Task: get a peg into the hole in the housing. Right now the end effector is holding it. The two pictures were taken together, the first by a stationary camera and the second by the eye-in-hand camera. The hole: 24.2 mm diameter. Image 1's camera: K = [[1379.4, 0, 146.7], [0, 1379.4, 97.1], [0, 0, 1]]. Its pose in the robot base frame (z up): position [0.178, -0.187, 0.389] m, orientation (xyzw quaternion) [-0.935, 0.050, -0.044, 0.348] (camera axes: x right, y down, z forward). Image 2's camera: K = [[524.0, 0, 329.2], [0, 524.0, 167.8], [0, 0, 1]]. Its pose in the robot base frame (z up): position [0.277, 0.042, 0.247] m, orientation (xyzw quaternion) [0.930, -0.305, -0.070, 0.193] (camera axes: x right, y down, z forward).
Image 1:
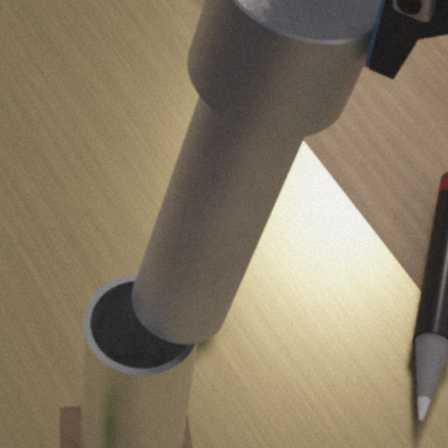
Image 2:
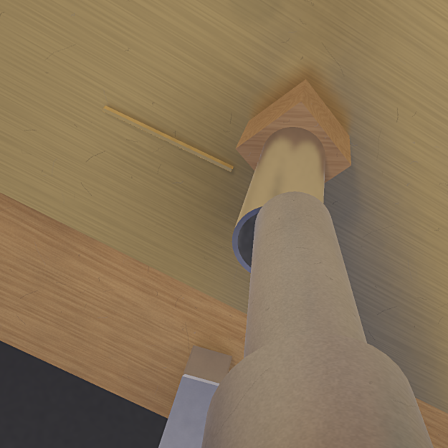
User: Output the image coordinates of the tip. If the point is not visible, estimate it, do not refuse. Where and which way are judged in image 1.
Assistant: (179, 302)

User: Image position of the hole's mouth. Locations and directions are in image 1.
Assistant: (141, 323)

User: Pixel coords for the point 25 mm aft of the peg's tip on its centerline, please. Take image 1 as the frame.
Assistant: (204, 238)

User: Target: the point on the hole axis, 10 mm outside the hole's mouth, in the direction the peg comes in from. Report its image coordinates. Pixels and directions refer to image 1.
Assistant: (143, 300)

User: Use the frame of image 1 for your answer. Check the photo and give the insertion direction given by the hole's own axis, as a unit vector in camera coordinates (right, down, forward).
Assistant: [-0.05, 0.66, 0.75]

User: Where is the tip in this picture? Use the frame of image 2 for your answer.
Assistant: (293, 228)

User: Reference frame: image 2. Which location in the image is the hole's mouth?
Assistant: (276, 244)

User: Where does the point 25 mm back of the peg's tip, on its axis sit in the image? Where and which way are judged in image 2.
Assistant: (297, 267)

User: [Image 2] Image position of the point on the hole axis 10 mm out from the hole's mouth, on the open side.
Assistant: (273, 262)

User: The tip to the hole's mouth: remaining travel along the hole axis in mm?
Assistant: 3.3 mm

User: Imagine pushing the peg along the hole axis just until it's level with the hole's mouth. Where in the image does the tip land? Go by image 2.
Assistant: (294, 222)

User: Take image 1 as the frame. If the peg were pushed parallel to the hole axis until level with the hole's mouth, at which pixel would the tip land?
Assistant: (178, 310)

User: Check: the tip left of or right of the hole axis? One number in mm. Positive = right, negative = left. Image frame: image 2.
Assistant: 4.3

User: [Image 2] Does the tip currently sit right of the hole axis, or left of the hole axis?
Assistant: Right

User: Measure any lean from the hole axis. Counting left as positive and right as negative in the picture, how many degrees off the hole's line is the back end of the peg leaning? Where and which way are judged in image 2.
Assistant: -5°

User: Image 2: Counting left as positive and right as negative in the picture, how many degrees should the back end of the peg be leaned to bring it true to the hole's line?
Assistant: 5°

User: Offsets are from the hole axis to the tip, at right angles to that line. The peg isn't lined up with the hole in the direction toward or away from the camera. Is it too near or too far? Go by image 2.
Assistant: Too near

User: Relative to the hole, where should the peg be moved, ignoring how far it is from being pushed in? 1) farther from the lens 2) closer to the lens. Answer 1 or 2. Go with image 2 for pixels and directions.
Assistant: 1

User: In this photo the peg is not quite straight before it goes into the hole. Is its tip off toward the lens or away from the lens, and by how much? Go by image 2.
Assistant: Away from the lens, 8°

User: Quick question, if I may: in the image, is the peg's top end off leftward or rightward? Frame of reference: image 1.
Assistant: It is off 9° rightward.

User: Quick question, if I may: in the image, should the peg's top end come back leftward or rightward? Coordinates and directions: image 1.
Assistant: It should come back 9° leftward.
